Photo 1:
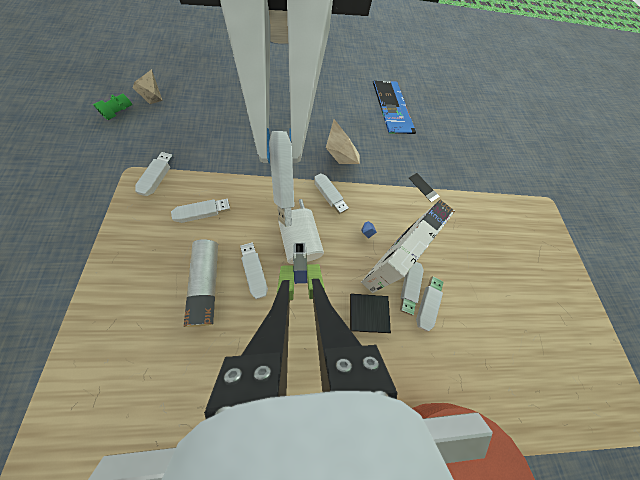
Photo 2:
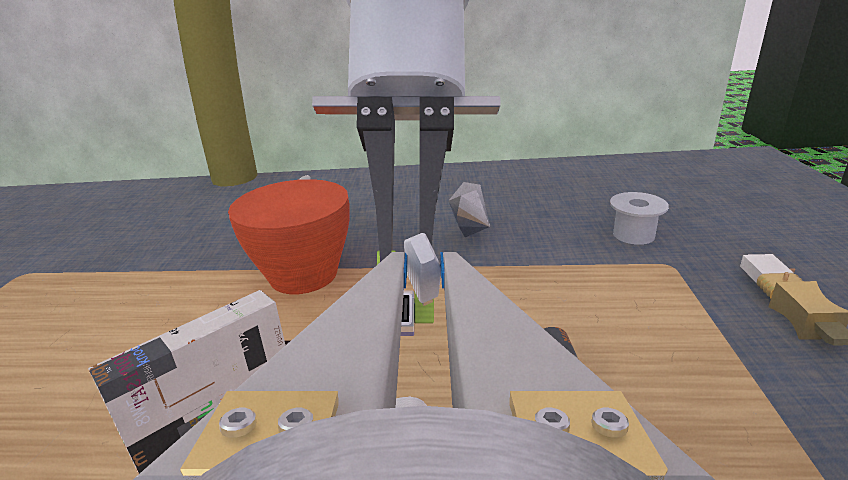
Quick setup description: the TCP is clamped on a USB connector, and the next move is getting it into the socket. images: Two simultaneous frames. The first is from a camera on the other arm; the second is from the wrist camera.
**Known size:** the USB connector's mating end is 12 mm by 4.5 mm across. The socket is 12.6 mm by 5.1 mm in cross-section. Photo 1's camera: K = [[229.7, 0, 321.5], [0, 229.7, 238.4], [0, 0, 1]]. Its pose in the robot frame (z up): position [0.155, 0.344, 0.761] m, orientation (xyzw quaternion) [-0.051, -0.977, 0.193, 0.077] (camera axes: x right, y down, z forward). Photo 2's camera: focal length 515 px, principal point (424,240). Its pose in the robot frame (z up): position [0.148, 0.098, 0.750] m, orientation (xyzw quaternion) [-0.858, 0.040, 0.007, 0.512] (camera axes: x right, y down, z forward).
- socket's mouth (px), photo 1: (299,247)
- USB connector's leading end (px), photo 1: (285,223)
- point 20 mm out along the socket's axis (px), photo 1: (298,220)
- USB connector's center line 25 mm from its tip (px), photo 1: (282,183)
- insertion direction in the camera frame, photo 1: [-0.01, 0.90, 0.44]
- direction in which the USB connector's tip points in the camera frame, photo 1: [-0.01, 0.89, 0.45]
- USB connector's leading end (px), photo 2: (422,291)
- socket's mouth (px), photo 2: (403,308)
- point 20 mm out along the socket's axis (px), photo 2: (401,297)
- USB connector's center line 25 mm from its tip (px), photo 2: (422,274)
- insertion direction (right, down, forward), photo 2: [0.00, 0.35, 0.94]
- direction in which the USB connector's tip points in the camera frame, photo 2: [0.00, 0.35, 0.94]
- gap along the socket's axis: 20 mm
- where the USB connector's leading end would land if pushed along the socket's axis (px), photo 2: (422,302)
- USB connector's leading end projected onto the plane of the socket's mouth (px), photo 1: (286,250)
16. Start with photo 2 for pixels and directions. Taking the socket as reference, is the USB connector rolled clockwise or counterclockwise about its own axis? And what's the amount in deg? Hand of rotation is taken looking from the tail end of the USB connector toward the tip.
24° counterclockwise
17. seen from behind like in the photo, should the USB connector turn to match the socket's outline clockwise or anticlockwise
clockwise
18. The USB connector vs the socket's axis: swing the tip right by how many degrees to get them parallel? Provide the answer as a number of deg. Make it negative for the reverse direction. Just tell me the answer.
0
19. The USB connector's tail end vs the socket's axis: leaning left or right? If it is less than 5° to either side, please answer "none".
none
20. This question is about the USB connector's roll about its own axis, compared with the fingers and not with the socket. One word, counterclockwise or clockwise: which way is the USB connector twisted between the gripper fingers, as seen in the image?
counterclockwise
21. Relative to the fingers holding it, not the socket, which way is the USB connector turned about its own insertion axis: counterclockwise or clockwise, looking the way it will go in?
Counterclockwise
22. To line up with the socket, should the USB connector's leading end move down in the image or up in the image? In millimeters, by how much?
3 mm down
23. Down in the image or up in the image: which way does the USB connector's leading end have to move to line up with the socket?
down
